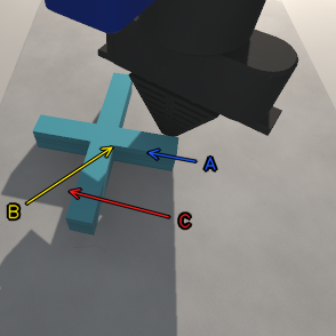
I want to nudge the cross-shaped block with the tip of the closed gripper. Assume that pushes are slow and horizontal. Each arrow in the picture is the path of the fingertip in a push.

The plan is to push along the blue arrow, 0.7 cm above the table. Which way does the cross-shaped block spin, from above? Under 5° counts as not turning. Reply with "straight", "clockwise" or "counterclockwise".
straight

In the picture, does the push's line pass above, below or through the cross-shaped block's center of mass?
Through it

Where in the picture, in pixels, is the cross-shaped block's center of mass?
(105, 142)

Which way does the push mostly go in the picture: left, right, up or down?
left

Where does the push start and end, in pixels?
From (195, 161) to (149, 152)
